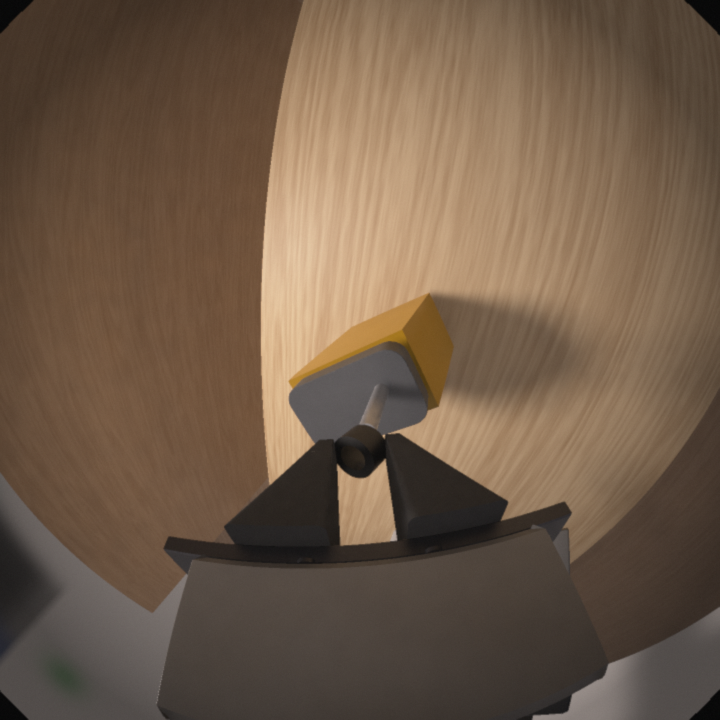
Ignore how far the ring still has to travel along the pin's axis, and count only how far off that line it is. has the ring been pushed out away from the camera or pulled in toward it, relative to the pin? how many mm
pulled in toward the camera, 6 mm
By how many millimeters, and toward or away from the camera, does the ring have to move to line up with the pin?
6 mm away from the camera.
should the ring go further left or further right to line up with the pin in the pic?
further left
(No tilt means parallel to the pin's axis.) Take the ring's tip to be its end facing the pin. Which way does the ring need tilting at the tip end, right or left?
Left
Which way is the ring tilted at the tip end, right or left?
Right
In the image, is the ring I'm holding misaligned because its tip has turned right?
Yes
